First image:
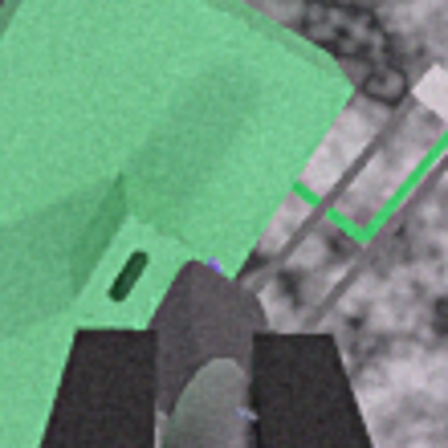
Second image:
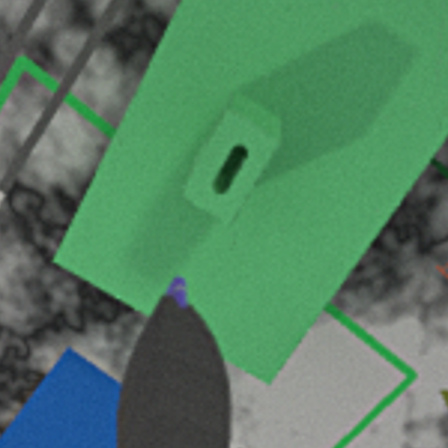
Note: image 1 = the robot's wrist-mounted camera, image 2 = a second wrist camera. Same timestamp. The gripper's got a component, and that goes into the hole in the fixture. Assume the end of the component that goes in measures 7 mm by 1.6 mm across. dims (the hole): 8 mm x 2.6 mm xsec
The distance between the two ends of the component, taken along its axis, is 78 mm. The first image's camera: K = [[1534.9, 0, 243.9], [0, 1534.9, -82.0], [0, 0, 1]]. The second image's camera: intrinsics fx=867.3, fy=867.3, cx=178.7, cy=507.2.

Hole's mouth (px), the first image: [128, 276]
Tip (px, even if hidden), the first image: [201, 282]
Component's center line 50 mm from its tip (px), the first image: [202, 420]
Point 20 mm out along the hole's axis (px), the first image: [138, 342]
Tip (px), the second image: [170, 293]
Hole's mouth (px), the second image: [230, 169]
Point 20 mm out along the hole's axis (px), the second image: [223, 206]
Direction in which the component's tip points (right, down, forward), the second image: [-0.02, -0.70, 0.71]
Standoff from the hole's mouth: 2.59 cm
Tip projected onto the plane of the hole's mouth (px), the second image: [186, 235]
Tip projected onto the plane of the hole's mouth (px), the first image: [181, 203]
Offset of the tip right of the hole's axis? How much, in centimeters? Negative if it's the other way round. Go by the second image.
-0.42
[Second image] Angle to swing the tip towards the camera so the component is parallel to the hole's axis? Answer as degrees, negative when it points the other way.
-9
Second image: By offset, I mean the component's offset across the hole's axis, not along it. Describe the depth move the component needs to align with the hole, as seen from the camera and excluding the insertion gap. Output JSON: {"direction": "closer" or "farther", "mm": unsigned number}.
{"direction": "closer", "mm": 11.3}
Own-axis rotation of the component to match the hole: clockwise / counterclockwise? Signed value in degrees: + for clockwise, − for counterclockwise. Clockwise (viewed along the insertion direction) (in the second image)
+1
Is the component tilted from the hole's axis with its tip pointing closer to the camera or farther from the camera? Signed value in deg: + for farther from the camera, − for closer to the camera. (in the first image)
+11
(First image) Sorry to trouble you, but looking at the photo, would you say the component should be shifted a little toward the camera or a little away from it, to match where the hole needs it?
away
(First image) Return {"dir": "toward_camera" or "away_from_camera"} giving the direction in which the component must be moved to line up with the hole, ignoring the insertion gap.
{"dir": "away_from_camera"}
